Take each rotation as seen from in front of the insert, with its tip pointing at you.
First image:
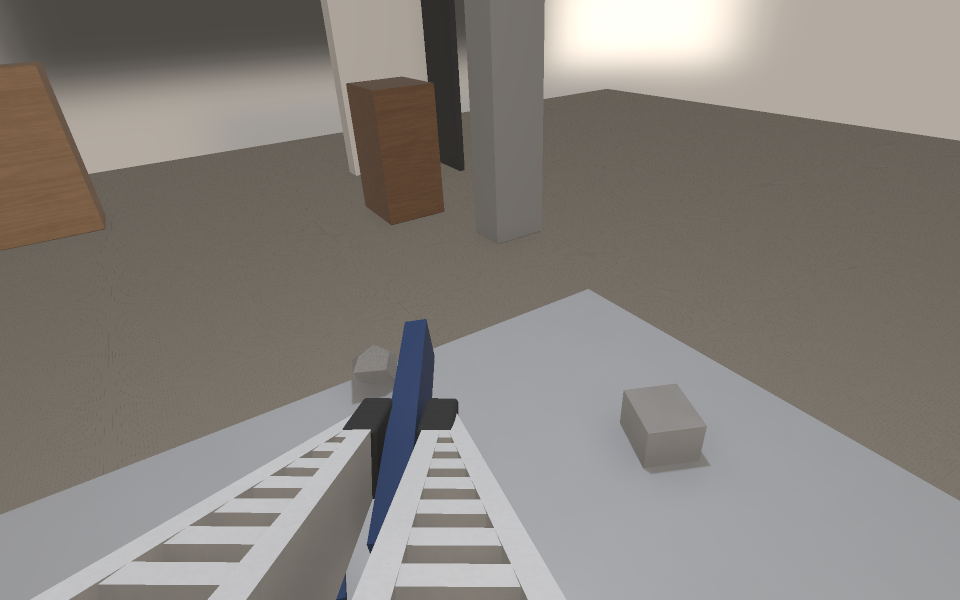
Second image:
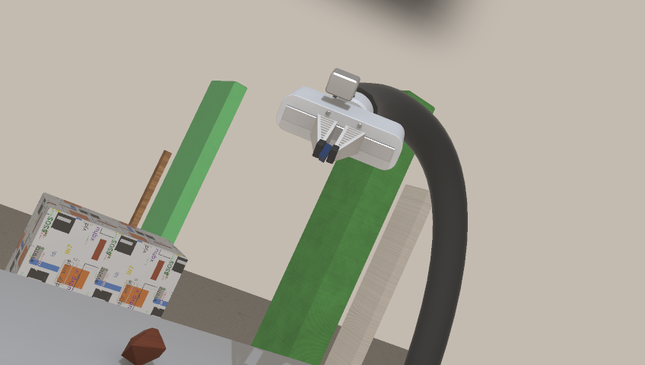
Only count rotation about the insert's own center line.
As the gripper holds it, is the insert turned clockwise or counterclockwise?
Clockwise

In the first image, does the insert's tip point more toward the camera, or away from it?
Away
